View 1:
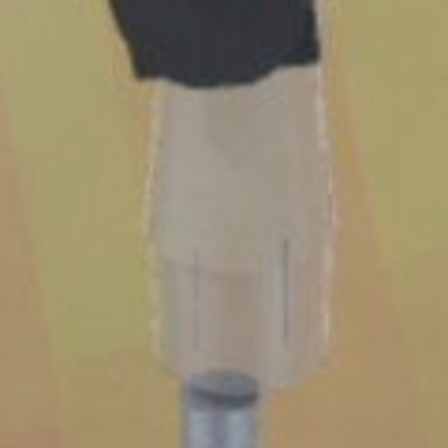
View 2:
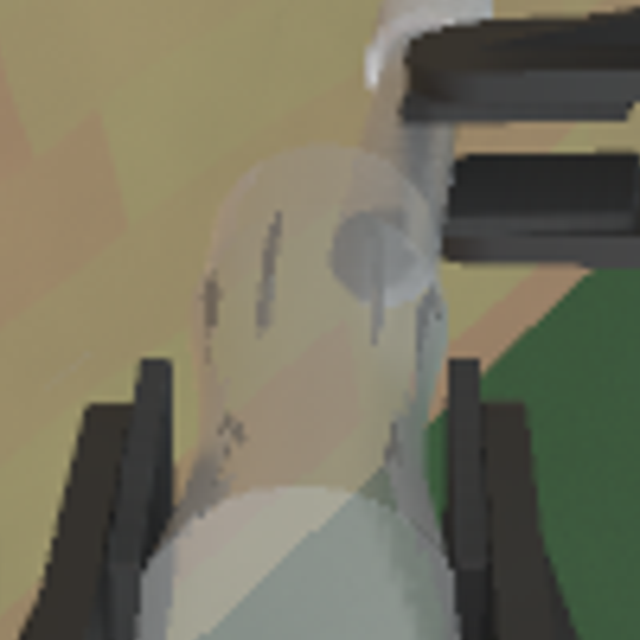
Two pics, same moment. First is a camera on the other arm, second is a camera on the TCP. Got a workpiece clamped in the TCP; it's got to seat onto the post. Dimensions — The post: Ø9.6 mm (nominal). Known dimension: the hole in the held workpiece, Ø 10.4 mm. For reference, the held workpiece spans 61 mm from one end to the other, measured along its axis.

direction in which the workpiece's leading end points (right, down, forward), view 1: [-0.04, 0.85, 0.53]
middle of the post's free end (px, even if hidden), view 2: [383, 257]
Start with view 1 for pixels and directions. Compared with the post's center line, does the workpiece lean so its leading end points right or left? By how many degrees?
1 degree right
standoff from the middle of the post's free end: 3.2 mm
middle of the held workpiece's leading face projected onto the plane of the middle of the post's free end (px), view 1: [241, 369]
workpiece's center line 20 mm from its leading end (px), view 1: [240, 192]
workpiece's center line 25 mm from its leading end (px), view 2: [315, 376]
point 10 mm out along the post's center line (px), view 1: [219, 313]
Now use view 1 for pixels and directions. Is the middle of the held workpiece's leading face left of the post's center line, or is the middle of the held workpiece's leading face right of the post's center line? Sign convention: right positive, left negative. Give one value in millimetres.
2.5
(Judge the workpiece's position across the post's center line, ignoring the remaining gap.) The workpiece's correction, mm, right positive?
-2.5 mm
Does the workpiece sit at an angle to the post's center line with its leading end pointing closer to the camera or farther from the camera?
farther
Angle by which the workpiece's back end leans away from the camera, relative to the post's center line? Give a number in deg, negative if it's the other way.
-5
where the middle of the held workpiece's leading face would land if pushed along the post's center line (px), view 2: [328, 234]
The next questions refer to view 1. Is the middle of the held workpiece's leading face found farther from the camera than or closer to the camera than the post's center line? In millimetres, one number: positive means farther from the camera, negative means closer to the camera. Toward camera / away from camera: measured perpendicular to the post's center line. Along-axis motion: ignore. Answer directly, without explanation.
4.8
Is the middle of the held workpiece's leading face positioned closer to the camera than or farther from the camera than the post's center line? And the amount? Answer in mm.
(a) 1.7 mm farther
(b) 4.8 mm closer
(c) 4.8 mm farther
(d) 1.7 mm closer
c
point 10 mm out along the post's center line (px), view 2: [374, 303]
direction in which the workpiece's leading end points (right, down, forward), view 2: [-0.08, -0.27, 0.96]
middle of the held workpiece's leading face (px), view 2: [324, 248]
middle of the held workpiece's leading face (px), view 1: [241, 345]
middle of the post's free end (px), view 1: [219, 390]
